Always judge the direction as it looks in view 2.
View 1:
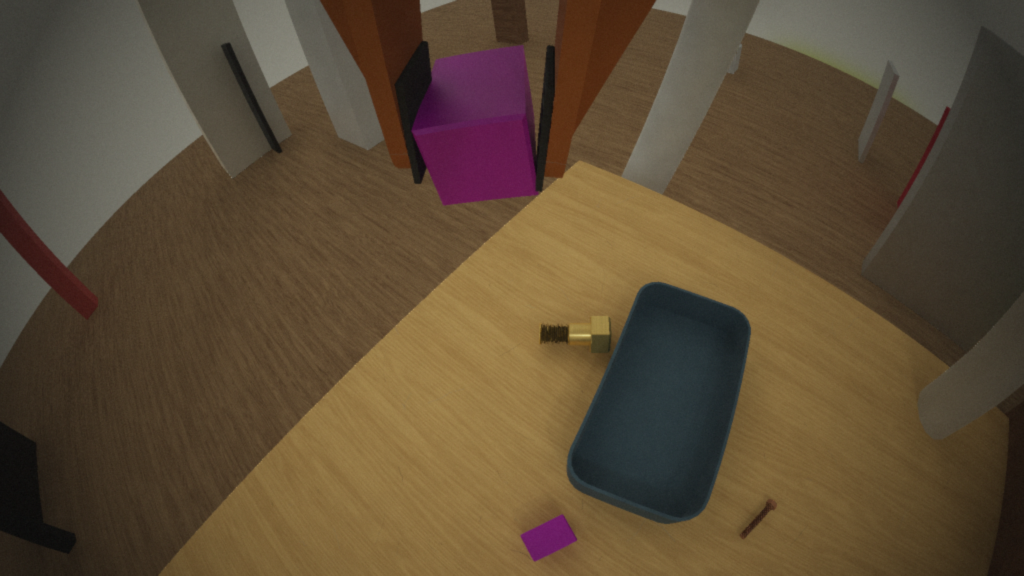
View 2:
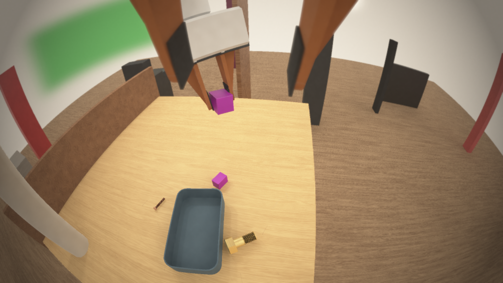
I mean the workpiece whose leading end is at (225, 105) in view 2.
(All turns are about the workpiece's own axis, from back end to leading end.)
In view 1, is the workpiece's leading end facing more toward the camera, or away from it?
away
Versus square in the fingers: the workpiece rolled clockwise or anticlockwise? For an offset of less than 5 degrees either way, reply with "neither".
clockwise
